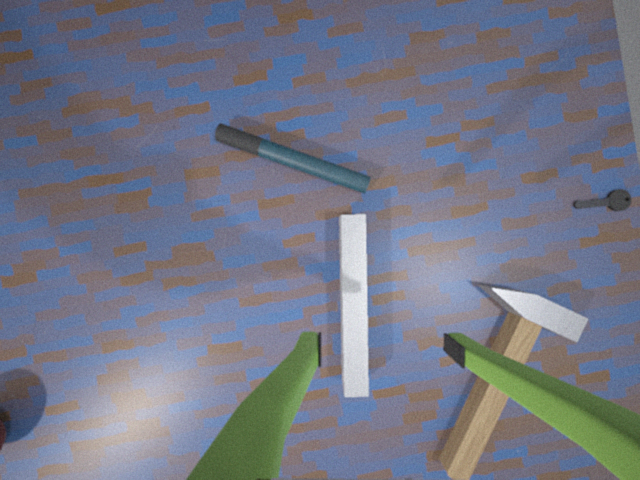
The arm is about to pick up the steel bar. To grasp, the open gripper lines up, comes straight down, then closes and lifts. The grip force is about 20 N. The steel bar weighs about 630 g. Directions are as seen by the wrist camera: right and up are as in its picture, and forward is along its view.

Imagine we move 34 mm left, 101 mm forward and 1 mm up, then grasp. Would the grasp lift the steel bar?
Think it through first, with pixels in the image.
Open fingertips: [282, 297] and [353, 297]
Their height above the table: 9 mm
Way in: a finger hits the steel bar at [356, 297].
Answer: No.

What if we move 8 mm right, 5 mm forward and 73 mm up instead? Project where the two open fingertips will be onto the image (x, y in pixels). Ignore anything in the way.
[337, 201] and [454, 202]

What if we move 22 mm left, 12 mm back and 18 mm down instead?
[275, 387] and [408, 388]

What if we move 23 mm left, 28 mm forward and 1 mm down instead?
[284, 326] and [385, 326]

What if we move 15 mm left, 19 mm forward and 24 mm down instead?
[296, 370] and [403, 370]

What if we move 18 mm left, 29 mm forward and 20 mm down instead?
[292, 355] and [393, 355]

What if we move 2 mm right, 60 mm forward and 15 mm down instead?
[324, 330] and [409, 331]
